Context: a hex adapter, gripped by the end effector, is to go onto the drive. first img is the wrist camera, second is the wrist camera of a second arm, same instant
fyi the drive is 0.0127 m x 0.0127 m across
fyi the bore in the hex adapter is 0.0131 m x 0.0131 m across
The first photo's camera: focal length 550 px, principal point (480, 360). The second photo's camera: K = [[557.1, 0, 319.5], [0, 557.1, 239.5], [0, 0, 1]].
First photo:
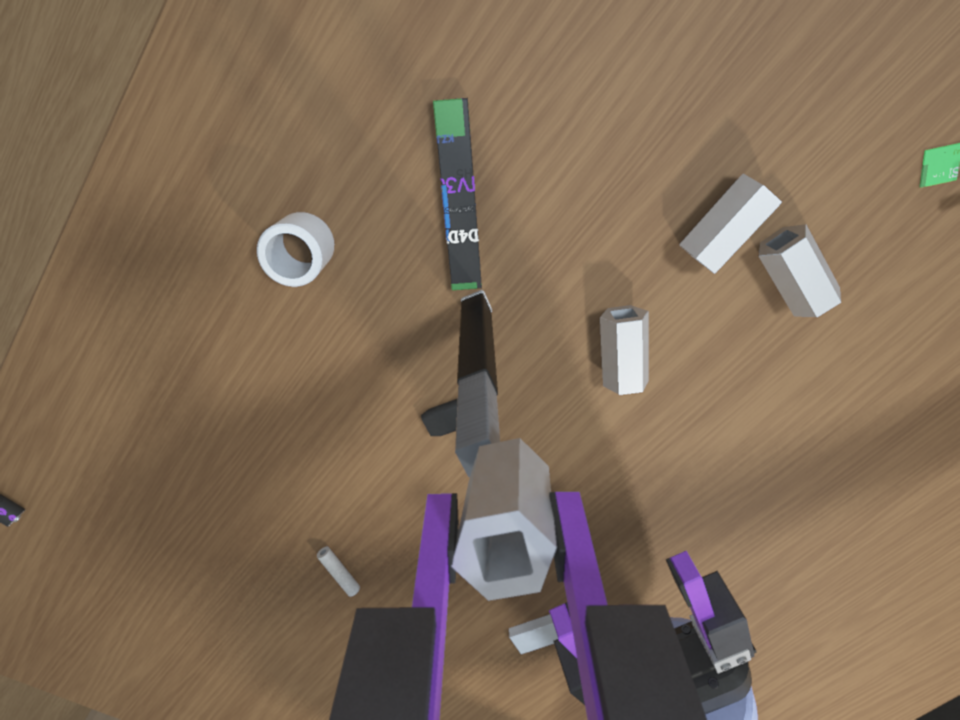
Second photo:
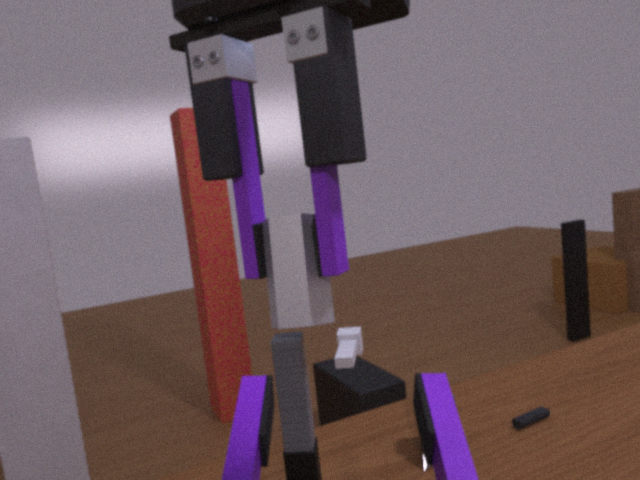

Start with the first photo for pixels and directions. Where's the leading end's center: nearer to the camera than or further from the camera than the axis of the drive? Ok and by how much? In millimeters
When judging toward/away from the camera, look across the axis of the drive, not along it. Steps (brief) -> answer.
The first photo: leading end at (508, 474), drive at (478, 458)
The second photo: leading end at (302, 325), drive at (286, 336)
Let g be the gap along the axis, d the offset away from the first photo's camera, and s the offset to the right in the first photo
s ≈ 9.6 mm
In the first photo it looks 5.2 mm out along the axis: 0.59 g + 0.8 d - 0.03 s = 5.2
In the second photo it looks 3.7 mm out along the axis: 0.96 g - 0.25 d - 0.14 s = 3.7
Solving: g = 5.9 mm, d = 2.5 mm
Answer: further, 2.5 mm

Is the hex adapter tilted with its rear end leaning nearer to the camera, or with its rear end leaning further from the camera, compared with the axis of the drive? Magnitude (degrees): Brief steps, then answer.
Leading end at (508, 474)
30 mm back along its center line: (505, 523)
If it were straight, that would be at (514, 540)
The difference has a component of 15.7 px nearer to the camera
At about 2.68 px/mm, that's 15.7 / 2.68 = 5.9 mm
Its rear end leans asin(5.9 / 30) = 11° that way, so its leading end points further from the camera
Answer: nearer, 11 deg

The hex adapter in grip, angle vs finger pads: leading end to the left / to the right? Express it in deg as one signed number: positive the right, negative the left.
4

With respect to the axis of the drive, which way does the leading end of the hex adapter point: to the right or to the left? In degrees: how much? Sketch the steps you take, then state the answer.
Leading end at (508, 474)
30 mm back along its center line: (505, 523)
If it were straight, that would be at (514, 540)
The difference has a component of 8.3 px to the left
At about 3.54 px/mm, that's 8.3 / 3.54 = 2.3 mm
Its rear end leans asin(2.3 / 30) = 4° that way, so its leading end points to the right
Answer: right, 4 deg

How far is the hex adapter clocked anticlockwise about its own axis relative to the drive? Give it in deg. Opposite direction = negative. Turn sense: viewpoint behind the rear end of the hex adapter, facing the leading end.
-8

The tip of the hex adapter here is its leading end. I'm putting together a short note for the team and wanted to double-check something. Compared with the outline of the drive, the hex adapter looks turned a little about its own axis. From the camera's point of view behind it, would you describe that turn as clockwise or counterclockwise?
Clockwise

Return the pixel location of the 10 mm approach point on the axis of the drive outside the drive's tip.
(479, 477)

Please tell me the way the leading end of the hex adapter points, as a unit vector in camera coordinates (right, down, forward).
[0.08, -0.26, 0.96]

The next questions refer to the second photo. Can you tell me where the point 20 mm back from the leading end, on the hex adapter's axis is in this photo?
(298, 278)

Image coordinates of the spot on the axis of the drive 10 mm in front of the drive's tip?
(284, 314)

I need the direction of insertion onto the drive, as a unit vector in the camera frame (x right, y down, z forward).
[0.11, 0.99, 0.13]

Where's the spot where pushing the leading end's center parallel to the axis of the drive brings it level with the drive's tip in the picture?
(304, 339)

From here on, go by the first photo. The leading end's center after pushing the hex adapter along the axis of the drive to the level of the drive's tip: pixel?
(507, 463)

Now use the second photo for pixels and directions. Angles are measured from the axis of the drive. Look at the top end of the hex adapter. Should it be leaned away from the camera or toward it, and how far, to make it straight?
Toward the camera, 12 degrees

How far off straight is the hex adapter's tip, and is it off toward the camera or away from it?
12°, toward the camera
